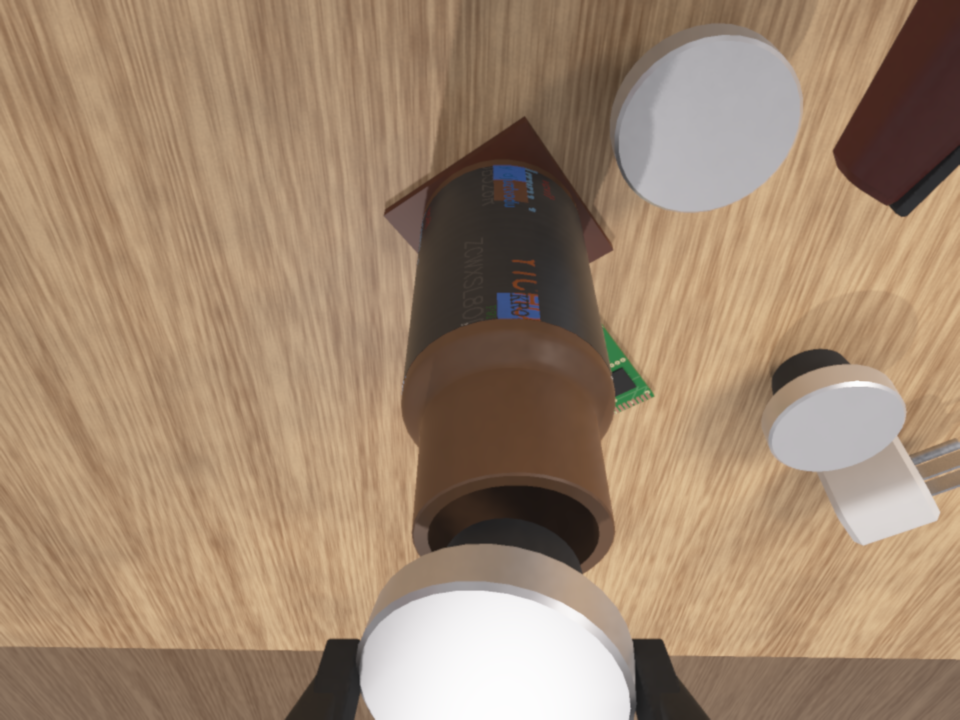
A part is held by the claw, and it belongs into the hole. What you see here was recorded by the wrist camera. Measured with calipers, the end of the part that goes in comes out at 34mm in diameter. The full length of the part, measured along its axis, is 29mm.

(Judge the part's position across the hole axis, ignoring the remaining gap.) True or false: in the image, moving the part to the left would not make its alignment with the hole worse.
False
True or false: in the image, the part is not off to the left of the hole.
False
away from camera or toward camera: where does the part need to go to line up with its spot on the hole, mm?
toward camera, 5.8 mm
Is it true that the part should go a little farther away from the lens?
No
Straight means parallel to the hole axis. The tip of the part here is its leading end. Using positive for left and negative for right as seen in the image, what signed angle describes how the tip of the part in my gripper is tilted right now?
-8°
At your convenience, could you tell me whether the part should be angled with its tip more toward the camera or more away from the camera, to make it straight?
Toward
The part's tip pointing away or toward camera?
away
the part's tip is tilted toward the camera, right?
no
